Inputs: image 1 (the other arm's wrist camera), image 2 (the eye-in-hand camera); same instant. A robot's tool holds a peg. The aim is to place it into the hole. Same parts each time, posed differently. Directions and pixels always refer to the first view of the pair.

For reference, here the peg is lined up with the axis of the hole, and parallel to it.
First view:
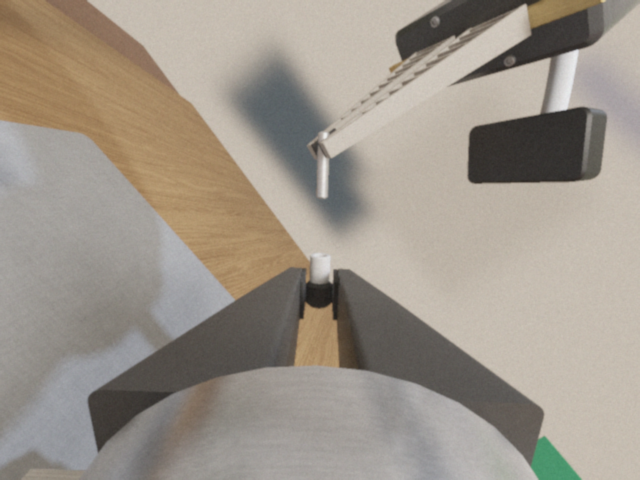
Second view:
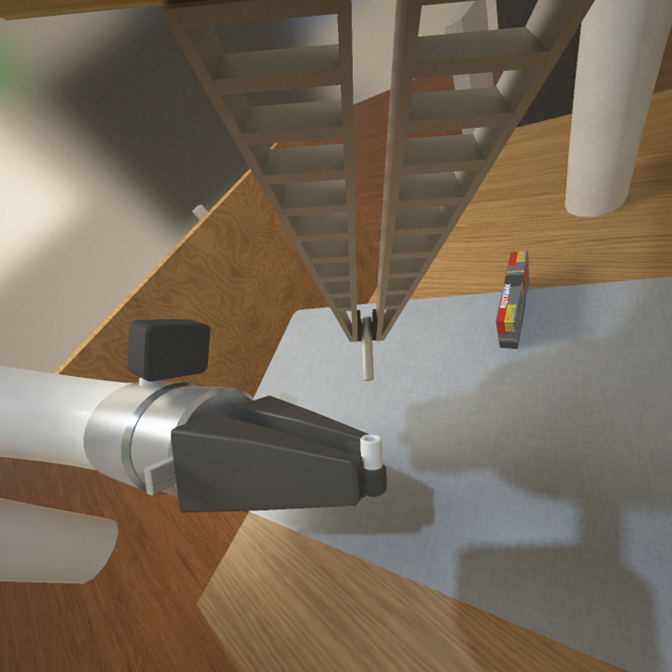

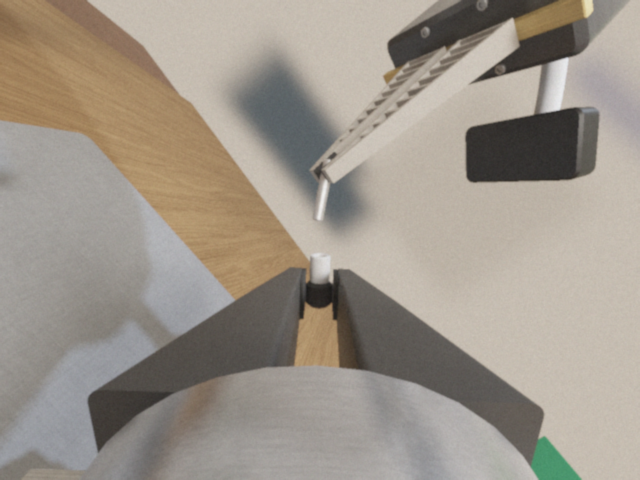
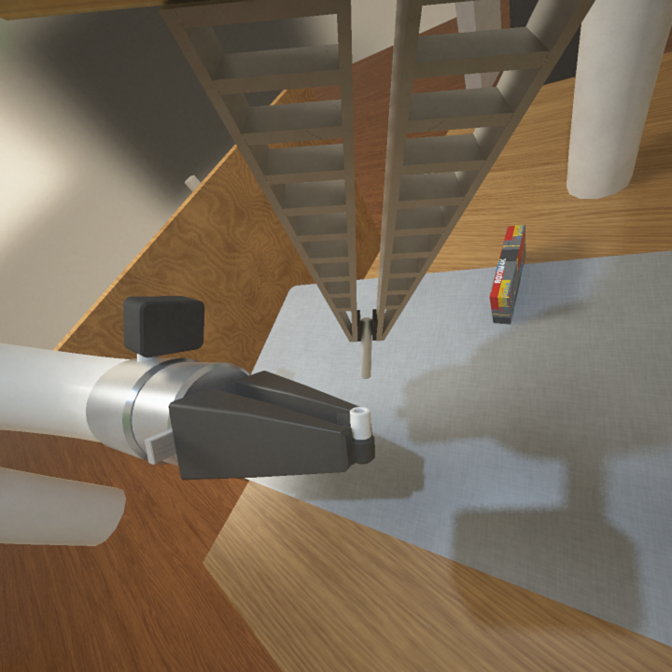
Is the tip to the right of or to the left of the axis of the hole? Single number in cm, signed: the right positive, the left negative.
-0.18

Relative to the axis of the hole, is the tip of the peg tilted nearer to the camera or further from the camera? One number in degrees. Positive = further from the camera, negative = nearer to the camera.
-8

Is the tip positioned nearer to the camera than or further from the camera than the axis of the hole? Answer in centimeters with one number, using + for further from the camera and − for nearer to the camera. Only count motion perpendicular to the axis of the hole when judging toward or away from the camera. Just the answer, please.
0.26
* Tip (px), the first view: (317, 220)

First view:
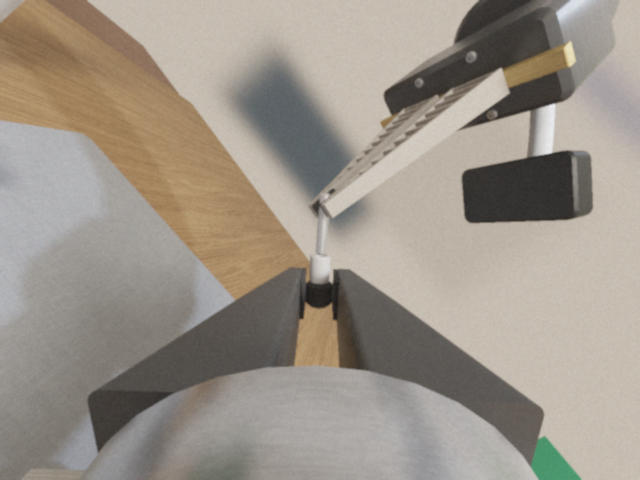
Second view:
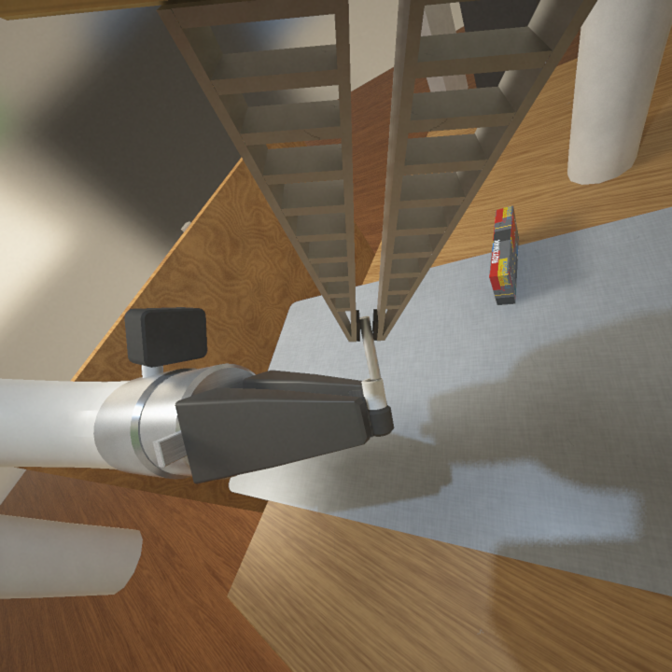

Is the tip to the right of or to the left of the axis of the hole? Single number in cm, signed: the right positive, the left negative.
0.02

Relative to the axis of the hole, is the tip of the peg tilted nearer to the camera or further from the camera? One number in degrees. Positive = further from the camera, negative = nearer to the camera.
0

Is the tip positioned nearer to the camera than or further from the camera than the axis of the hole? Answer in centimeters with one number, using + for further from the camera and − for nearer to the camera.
0.20
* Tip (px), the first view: (320, 253)

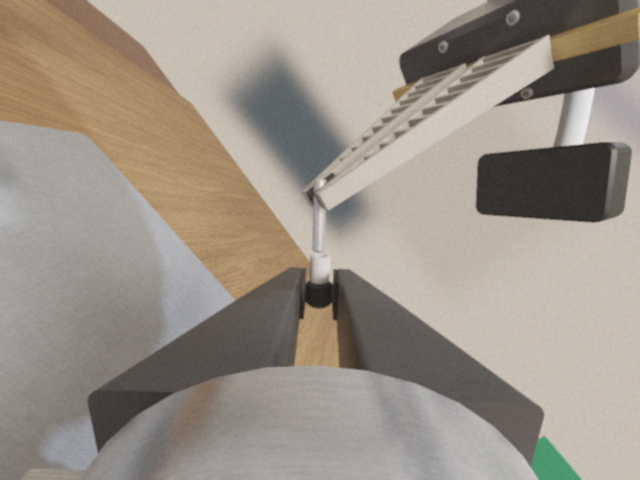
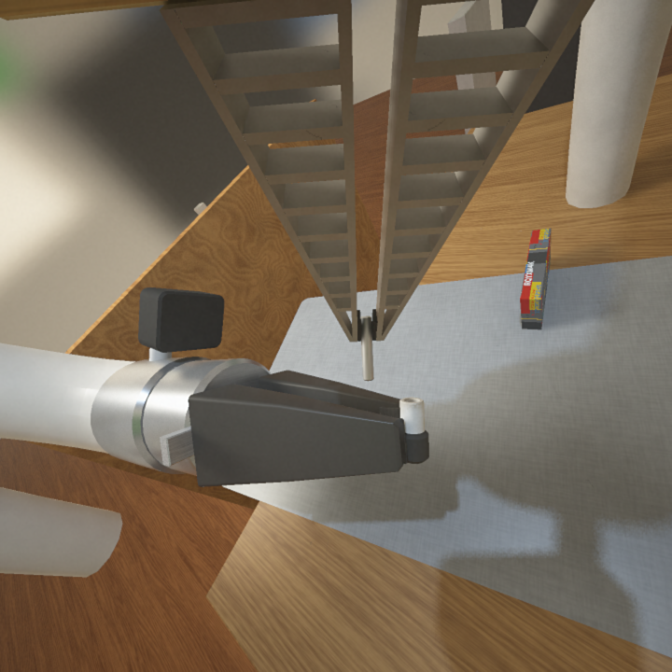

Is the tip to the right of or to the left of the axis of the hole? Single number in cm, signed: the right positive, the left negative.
-0.09

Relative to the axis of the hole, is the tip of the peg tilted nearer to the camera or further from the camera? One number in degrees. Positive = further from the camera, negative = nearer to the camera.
0

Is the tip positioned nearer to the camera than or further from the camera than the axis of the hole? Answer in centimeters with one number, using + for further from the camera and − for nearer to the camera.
-1.92
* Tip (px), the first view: (318, 251)
